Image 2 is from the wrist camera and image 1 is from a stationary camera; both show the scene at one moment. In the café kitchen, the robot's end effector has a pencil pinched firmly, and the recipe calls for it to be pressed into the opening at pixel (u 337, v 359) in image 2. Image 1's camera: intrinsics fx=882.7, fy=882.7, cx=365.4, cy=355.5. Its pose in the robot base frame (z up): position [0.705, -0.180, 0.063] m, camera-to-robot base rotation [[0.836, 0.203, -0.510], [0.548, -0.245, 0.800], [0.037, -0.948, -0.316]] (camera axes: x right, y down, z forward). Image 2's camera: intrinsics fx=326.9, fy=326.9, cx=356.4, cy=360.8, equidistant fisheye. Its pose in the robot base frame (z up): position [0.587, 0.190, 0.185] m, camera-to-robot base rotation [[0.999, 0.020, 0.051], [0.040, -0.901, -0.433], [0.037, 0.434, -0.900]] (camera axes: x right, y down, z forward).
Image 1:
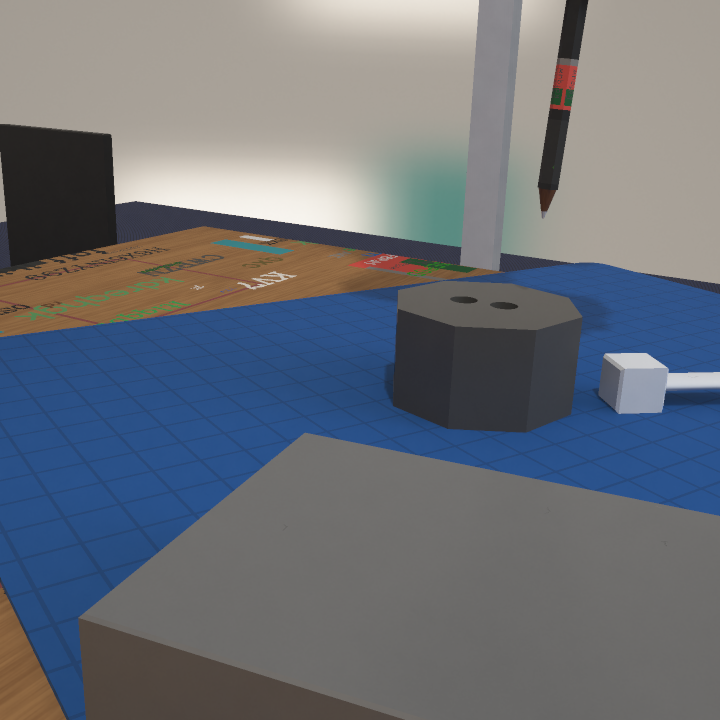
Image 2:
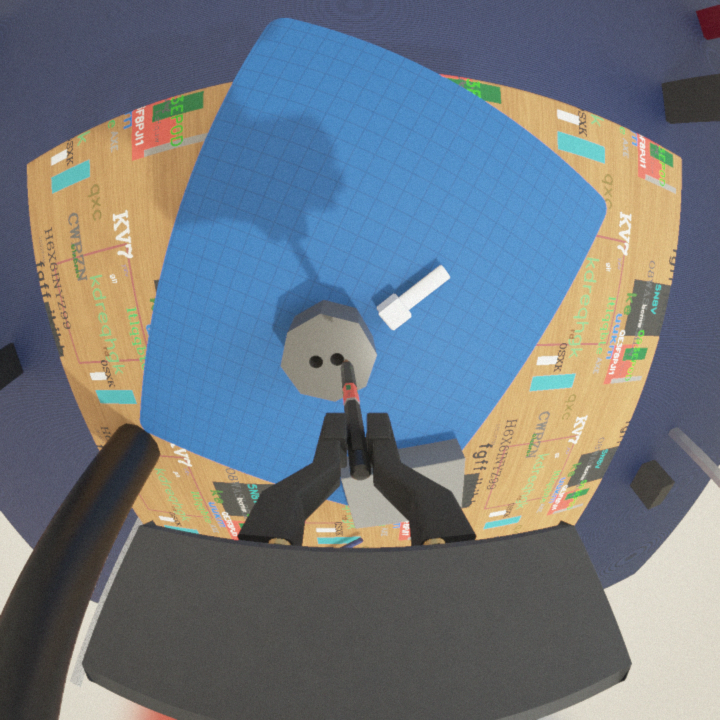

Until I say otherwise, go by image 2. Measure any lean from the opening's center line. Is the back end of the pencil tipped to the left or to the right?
right
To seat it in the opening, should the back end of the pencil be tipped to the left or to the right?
left
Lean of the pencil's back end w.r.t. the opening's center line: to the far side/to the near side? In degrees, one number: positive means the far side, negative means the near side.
-3
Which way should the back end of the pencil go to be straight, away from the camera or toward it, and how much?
Away from the camera, 3 degrees.
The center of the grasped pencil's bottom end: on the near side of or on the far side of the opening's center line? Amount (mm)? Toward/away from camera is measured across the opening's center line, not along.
Near side, 13.9 mm
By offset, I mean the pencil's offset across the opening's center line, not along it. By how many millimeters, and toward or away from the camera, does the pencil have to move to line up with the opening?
13.9 mm away from the camera.
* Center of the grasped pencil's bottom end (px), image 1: (542, 218)
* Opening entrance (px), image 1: (504, 305)
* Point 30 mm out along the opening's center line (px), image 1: (511, 219)
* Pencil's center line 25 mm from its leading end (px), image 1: (554, 144)
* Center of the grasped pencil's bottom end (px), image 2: (346, 359)
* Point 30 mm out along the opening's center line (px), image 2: (336, 381)
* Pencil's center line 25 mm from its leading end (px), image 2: (348, 378)
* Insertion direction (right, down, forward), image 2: [-0.04, -0.43, 0.90]
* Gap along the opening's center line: 29.2 mm
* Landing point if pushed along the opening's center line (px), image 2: (345, 340)
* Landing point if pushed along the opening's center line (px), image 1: (534, 300)
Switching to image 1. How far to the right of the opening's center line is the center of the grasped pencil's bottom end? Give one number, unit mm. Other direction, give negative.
+10.3
